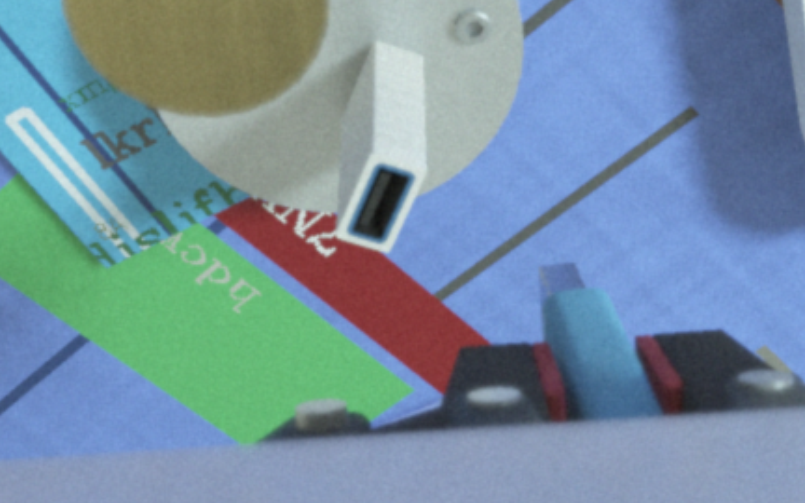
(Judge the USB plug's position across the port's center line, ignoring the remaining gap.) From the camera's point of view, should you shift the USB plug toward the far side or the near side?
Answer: The far side
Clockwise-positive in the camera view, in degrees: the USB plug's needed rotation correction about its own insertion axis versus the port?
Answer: 26°
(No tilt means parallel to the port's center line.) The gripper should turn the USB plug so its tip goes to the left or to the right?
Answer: So the tip goes to the right.
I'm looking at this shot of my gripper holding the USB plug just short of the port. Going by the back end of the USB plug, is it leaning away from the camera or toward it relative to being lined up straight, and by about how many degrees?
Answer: Toward the camera, 11°
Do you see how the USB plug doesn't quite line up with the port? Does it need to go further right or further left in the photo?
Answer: It needs to go further left.
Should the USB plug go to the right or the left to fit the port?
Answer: It should go to the left.
